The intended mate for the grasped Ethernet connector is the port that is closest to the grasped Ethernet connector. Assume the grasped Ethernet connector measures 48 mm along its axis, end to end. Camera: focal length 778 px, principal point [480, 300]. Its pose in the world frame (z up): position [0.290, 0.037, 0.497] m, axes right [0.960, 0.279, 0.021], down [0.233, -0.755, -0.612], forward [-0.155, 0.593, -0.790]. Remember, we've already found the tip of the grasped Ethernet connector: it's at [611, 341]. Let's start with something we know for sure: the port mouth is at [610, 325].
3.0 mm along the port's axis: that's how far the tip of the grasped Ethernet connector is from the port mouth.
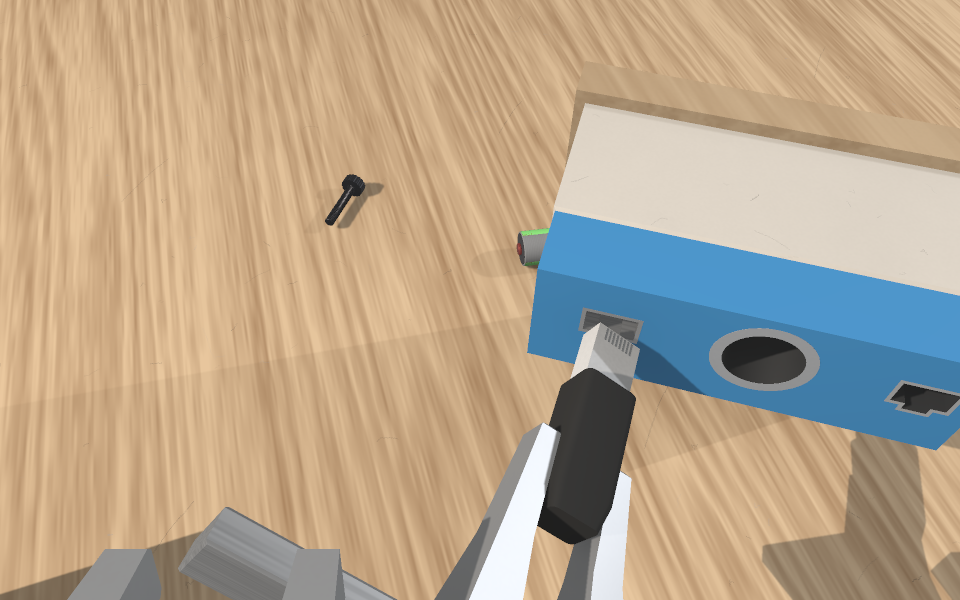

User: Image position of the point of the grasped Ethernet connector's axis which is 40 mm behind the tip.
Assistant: [572, 488]
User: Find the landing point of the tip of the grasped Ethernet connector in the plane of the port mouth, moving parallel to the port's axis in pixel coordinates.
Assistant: [613, 331]
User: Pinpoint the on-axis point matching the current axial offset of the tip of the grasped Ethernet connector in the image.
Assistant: [608, 335]
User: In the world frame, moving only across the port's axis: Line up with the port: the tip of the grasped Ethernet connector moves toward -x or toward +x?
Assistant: -x
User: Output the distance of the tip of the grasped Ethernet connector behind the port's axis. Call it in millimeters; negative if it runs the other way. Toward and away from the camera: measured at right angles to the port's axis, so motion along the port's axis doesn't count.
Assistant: 1.7
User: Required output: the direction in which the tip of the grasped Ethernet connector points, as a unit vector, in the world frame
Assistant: [0.03, 1.00, -0.07]
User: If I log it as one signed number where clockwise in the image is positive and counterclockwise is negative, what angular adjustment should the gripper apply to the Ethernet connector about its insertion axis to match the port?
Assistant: -28.3°
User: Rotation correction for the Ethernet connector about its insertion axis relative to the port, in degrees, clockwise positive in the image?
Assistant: -28.3
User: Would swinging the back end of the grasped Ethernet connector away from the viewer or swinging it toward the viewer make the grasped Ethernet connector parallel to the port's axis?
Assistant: away
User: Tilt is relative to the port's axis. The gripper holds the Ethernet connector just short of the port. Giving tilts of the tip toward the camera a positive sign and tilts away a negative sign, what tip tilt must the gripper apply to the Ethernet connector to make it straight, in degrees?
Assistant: +4.2°
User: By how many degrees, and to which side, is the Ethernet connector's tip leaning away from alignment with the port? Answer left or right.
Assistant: 2.4 degrees, right
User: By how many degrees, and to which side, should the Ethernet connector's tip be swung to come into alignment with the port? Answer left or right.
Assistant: 2.4 degrees, left
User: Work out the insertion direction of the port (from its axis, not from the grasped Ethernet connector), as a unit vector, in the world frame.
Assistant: [-0.01, 1.00, 0.00]
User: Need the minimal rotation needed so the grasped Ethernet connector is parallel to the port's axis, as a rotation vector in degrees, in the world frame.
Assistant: [4, 0, 3]
